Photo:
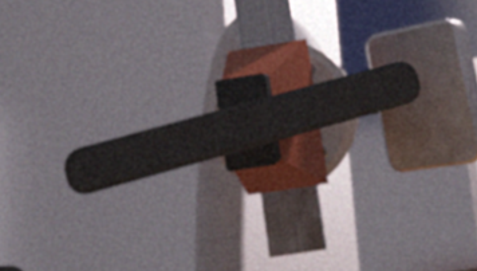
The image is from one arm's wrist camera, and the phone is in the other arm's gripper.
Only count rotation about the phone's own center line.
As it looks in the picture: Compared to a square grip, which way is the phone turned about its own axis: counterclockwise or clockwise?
counterclockwise

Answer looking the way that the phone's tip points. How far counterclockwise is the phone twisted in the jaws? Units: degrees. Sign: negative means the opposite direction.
-7

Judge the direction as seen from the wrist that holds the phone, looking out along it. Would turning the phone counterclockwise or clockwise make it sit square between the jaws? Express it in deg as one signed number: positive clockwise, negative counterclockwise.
-7

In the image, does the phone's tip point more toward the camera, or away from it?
toward

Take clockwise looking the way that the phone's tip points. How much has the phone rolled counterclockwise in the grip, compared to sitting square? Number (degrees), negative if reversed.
-7
